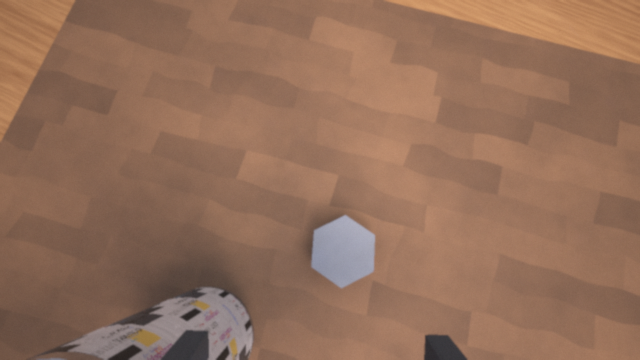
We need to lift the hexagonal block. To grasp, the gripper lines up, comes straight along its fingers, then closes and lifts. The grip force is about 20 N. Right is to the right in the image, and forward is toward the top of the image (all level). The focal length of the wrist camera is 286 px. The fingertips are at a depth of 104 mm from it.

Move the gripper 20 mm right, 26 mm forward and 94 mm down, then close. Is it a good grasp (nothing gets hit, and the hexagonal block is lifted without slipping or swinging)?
Yes.

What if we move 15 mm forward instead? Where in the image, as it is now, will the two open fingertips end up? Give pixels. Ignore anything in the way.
(211, 300) and (421, 304)

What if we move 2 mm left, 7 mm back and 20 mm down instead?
(221, 346) and (404, 349)
